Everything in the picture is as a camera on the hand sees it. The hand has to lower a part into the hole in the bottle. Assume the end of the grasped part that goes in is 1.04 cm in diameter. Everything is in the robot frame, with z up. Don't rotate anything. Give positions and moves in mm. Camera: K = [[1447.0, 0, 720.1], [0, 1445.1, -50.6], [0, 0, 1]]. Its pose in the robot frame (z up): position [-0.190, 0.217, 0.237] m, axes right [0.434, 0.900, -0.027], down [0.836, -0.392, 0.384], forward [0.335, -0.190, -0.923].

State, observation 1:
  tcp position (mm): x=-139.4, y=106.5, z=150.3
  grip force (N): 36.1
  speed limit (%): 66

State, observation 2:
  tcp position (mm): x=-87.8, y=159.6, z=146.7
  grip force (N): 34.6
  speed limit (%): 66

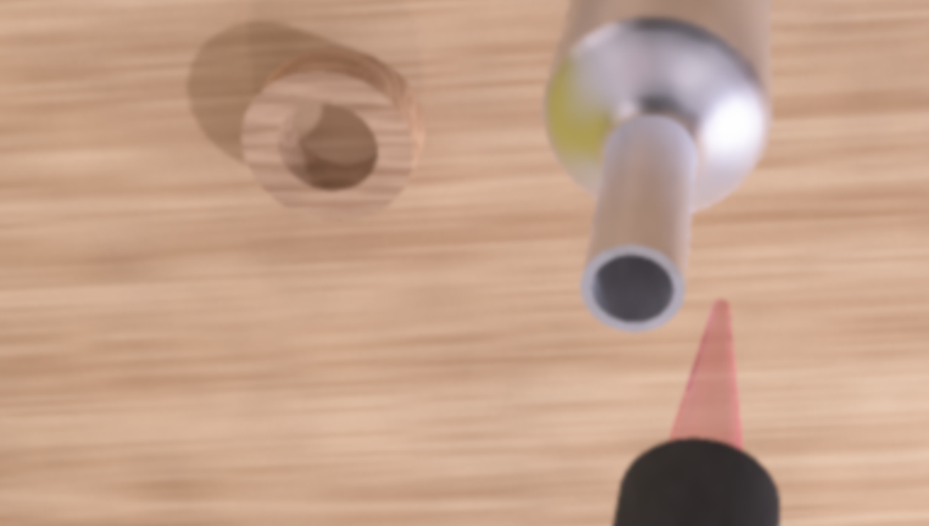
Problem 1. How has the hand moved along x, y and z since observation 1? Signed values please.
x=51.6, y=53.1, z=-3.6
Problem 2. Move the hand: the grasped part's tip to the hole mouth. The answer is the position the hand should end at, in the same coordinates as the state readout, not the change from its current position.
x=-92.5, y=148.5, z=142.8
